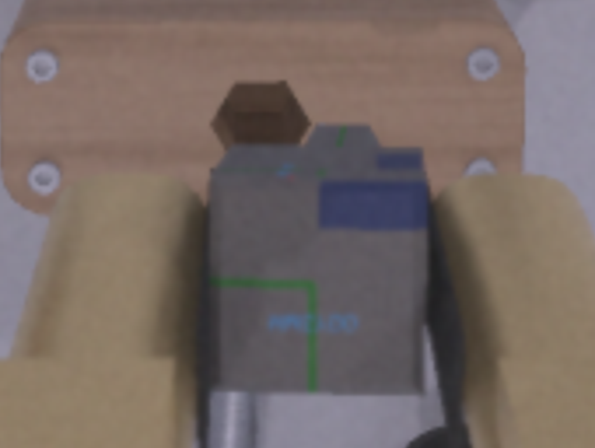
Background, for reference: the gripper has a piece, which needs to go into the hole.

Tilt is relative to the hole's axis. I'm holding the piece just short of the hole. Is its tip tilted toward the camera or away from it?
Away from the camera.
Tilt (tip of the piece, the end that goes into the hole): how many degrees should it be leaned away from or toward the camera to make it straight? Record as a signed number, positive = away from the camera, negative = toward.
-12°
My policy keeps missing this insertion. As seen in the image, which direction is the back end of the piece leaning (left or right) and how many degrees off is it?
Left, 4 degrees
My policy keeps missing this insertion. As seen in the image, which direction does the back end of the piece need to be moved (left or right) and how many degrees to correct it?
Right, 4 degrees
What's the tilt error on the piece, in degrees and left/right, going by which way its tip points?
4° right
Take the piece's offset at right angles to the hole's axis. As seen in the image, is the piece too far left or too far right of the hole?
Too far right
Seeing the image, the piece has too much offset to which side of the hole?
The right
